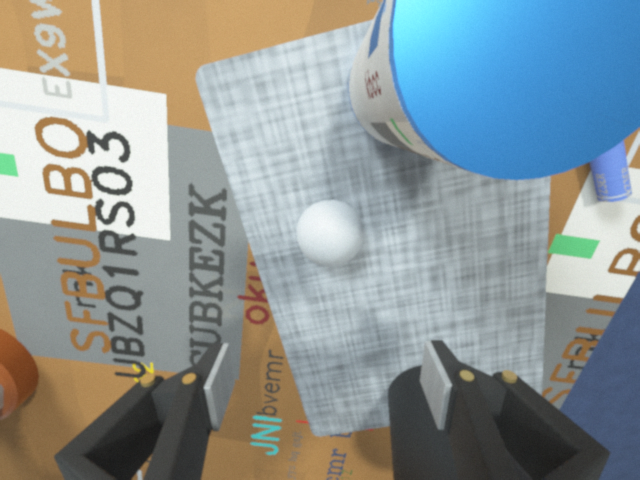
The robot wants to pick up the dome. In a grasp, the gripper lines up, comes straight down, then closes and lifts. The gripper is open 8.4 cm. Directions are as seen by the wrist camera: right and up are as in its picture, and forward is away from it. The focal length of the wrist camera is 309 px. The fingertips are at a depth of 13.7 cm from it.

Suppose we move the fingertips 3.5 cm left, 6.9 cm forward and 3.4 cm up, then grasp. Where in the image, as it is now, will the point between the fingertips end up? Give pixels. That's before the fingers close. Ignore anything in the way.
(271, 270)

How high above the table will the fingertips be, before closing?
1.4 cm

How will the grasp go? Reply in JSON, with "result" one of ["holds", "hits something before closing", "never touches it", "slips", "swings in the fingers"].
{"result": "hits something before closing"}

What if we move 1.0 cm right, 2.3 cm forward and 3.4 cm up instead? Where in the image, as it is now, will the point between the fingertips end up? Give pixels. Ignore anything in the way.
(345, 279)

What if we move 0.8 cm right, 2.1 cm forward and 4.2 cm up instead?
(341, 263)

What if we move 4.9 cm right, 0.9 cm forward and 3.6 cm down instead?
(429, 430)

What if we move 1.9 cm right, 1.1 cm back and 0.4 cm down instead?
(374, 382)
